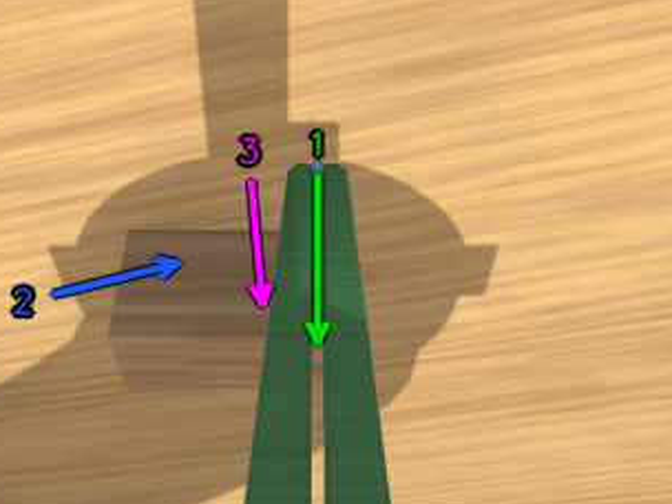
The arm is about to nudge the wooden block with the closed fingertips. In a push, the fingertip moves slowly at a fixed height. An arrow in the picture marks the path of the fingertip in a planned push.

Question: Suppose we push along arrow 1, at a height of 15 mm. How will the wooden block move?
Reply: It slides, and turns clockwise by about 45° (seen from above).
